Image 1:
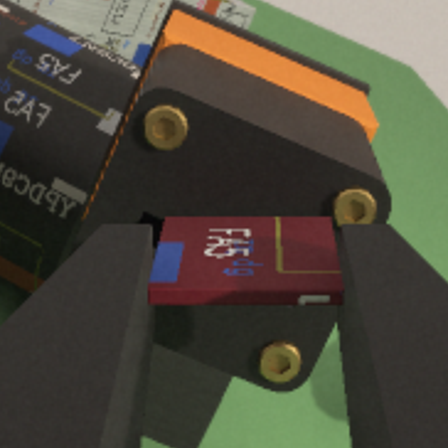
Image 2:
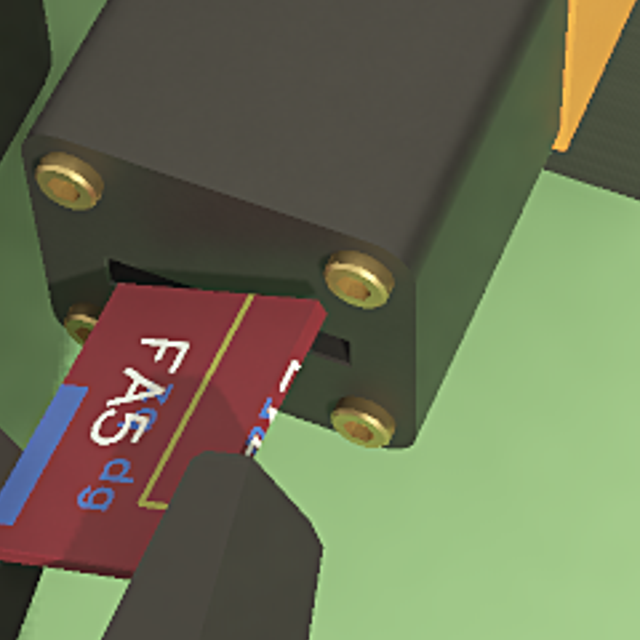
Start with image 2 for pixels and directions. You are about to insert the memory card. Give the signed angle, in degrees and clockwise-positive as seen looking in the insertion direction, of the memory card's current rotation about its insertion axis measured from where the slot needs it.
-24.0°

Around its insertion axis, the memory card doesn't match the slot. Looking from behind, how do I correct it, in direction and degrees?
Clockwise by 24.0°

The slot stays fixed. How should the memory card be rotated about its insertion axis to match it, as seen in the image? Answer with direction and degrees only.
clockwise 24.0 degrees

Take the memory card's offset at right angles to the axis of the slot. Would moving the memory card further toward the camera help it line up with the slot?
No

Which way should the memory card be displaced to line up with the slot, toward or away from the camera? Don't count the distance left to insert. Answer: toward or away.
away
